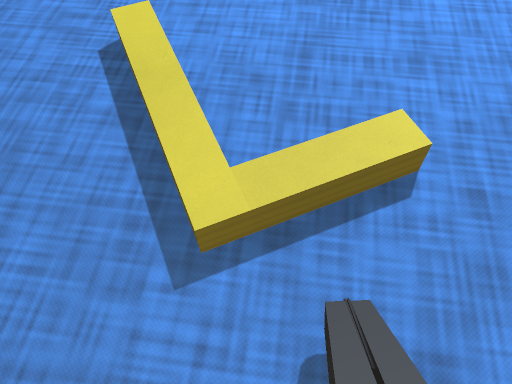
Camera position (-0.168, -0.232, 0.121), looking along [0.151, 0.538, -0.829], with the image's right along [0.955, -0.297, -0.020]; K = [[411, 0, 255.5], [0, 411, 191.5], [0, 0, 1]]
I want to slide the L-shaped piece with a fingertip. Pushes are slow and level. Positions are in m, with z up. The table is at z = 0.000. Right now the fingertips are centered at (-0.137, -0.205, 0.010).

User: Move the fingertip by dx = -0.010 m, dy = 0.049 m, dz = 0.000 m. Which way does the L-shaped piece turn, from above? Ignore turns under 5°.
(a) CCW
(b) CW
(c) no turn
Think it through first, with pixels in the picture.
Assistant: The push goes from (345, 311) to (256, 180).
In the picture, it goes mostly up.
The center of mass is at (221, 125). Projected to the push's height, it's at (220, 120).
The push's line passes through the center of mass.
Pushing up, through the center of mass, slides it with almost no turn.
Answer: c
